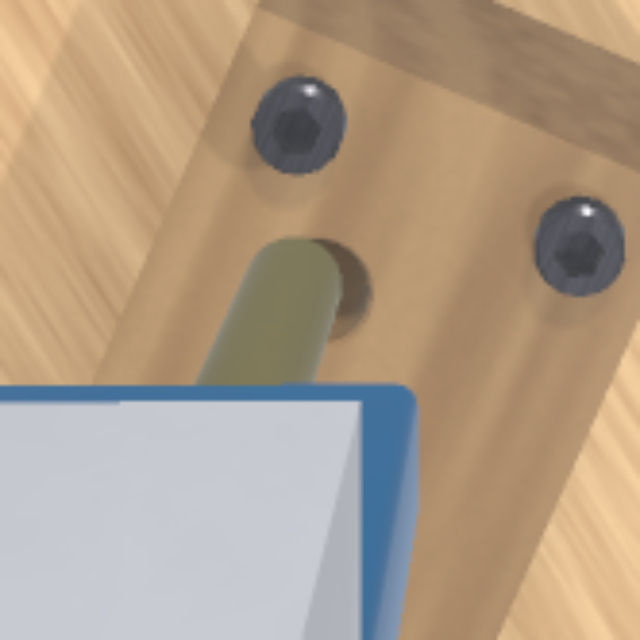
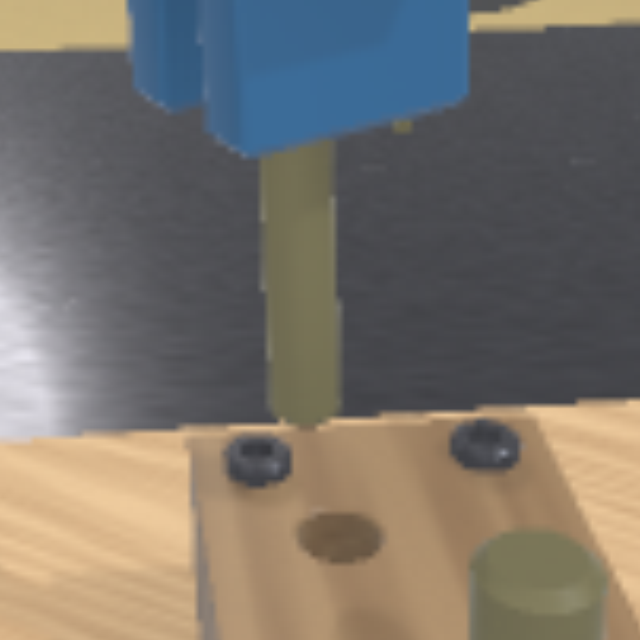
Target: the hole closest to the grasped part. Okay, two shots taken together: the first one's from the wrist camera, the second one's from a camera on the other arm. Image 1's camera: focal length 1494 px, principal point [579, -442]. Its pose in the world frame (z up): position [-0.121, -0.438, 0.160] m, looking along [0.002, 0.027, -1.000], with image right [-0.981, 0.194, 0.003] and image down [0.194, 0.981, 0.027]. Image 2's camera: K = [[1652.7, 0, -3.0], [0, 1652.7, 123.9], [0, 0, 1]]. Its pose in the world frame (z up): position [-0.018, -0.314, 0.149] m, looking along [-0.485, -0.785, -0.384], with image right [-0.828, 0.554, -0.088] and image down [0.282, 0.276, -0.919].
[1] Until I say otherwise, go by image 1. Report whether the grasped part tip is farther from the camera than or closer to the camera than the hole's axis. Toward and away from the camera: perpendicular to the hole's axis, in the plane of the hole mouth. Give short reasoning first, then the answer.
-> Image 1: tip at [295, 280], hole at [315, 293]
Image 2: tip at [305, 413], hole at [339, 534]
Let g be the gap along the axis, d the offset away from image 1's camera, and s the offset to the right in image 1
s ≈ -1.4 mm
In image 1 it looks -0.3 mm out along the axis: 0.48 g + 0.87 d + 0.01 s = -0.3
In image 2 it looks 9.4 mm out along the axis: 0.8 g - 0.58 d + 0.14 s = 9.4
Solving: g = 8.4 mm, d = -5.0 mm
Answer: closer

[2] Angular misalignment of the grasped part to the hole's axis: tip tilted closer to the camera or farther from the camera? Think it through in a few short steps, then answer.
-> Tip at [295, 280]
10 mm back along its center line: [259, 372]
If it were straight, that would be at [258, 380]
The difference has a component of 8.3 px closer to the camera
At about 19.35 px/mm, that's 8.3 / 19.35 = 0.4 mm
Its rear end leans asin(0.4 / 10) = 2° that way, so its tip points farther from the camera
Answer: farther
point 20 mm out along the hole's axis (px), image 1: [246, 501]
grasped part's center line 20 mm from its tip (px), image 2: [296, 184]
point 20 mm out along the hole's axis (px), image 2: [337, 315]
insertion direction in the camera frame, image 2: [0.09, 0.92, 0.38]
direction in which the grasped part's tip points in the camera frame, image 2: [0.10, 0.93, 0.34]
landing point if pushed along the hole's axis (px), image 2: [307, 499]
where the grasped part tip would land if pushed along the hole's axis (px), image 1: [319, 213]

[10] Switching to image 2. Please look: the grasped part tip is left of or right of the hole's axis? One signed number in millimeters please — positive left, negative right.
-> 2.5
